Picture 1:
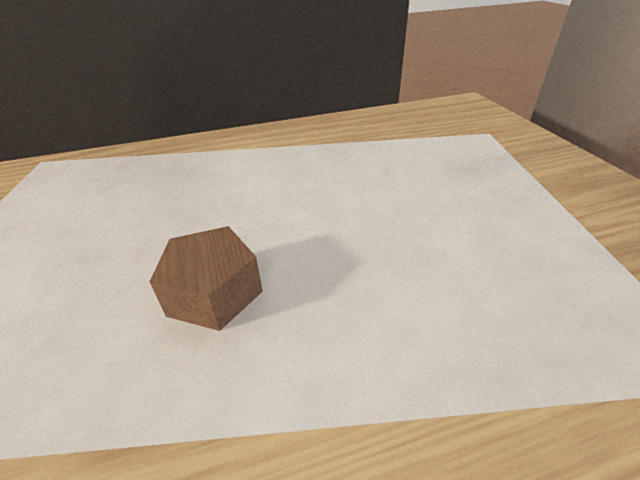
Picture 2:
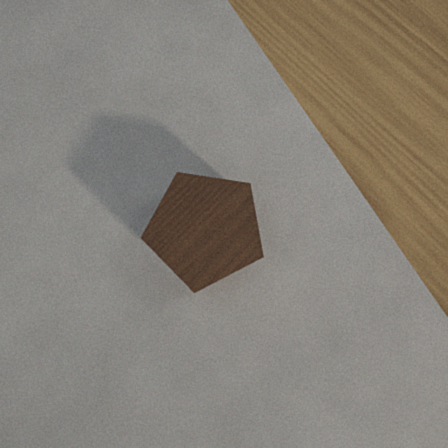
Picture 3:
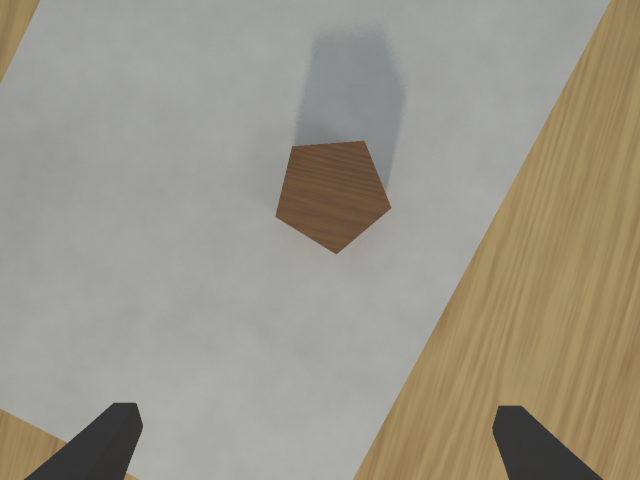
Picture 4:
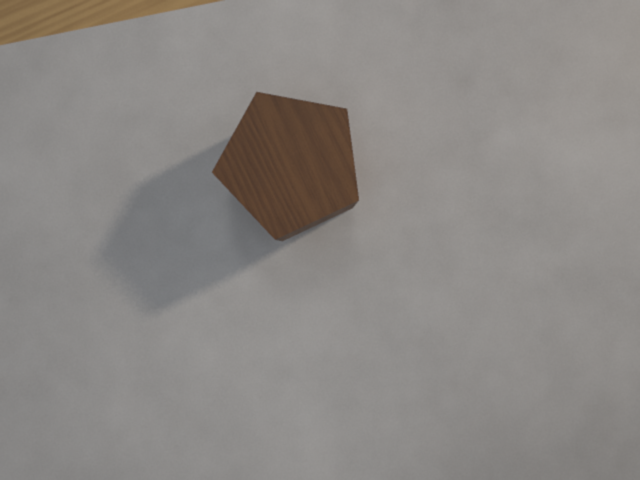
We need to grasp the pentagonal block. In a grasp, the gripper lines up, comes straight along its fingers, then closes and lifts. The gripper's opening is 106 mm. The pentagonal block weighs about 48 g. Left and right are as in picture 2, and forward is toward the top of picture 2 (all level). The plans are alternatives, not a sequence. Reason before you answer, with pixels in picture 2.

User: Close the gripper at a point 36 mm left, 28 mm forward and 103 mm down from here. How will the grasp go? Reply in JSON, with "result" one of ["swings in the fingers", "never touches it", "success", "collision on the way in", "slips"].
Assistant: Open fingertips: [195, 351] and [300, 174]
Their height above the table: 25 mm
Way in: clear.
The fingers overlap it by 8 mm from their tips.
They meet a corner or a slope.
That's too steep for friction to hold.
Answer: {"result": "slips"}

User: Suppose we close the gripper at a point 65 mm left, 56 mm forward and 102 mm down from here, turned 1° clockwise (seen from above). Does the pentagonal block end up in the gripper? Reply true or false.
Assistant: Open fingertips: [134, 291] and [247, 124]
Their height above the table: 26 mm
Way in: clear.
The fingers overlap it by 9 mm from their tips.
Width at the pads: 54 mm
Once gripped, the pads press on it about 20° from head-on.
Weight: about 48 g
Center of mass: [206, 231]
The pads can hold that.
Answer: true

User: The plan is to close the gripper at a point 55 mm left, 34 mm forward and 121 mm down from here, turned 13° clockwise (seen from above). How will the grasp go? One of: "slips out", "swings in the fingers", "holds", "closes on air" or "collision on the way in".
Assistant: Open fingertips: [145, 317] and [277, 185]
Their height above the table: 7 mm
Way in: clear.
The fingers overlap it by 30 mm from their tips.
Width at the pads: 53 mm
Once gripped, the pads press on it about 20° from head-on.
Weight: about 48 g
Center of mass: [206, 231]
The pads can hold that.
Answer: holds
